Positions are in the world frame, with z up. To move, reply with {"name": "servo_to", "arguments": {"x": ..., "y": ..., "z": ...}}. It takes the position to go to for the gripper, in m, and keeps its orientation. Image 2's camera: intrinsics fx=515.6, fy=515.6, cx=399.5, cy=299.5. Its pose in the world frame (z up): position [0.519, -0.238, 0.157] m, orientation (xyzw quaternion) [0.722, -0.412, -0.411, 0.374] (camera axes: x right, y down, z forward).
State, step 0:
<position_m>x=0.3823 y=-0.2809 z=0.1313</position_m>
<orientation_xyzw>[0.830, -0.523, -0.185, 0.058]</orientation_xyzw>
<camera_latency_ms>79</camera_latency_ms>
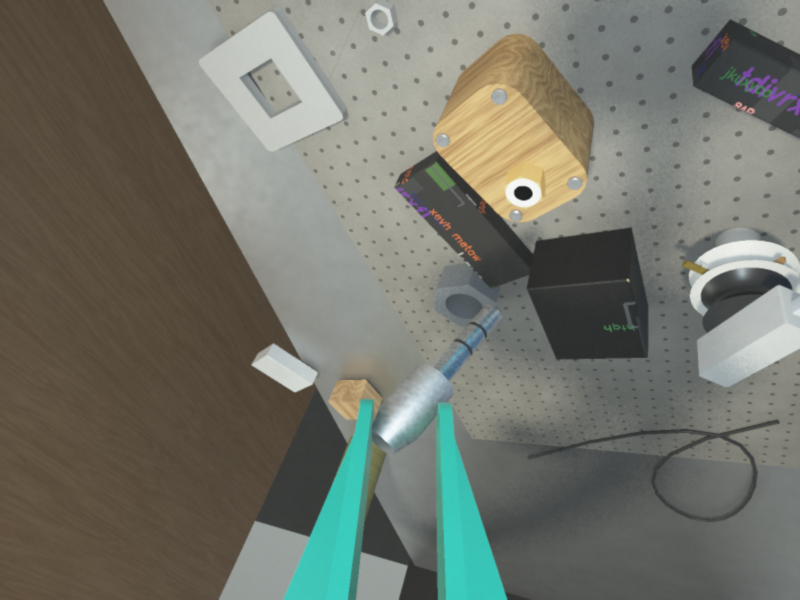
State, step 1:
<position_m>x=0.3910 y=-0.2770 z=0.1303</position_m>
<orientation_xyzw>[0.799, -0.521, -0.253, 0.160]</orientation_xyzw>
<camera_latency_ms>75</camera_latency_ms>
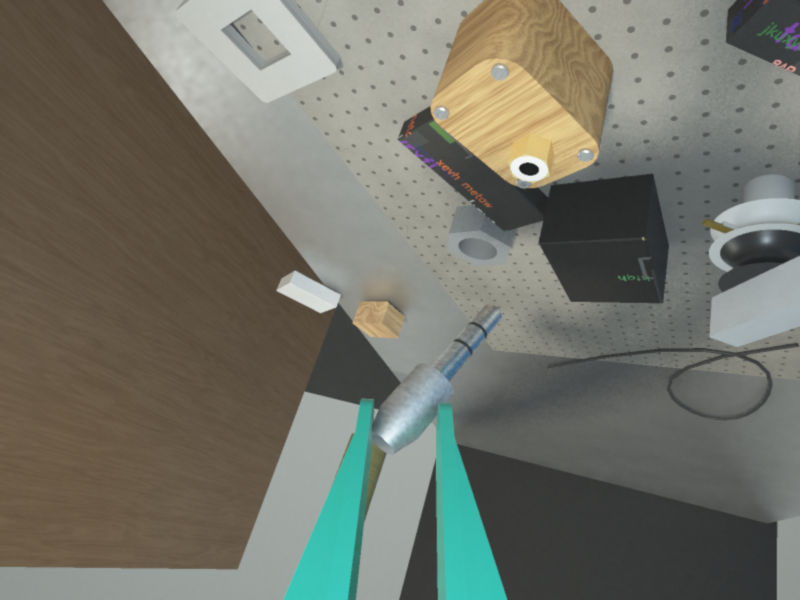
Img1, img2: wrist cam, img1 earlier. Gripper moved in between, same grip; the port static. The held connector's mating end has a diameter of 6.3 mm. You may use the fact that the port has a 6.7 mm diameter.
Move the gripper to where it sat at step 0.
{"name": "servo_to", "arguments": {"x": 0.3823, "y": -0.2809, "z": 0.1313}}

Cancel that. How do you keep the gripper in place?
{"name": "servo_to", "arguments": {"x": 0.3910, "y": -0.2770, "z": 0.1303}}
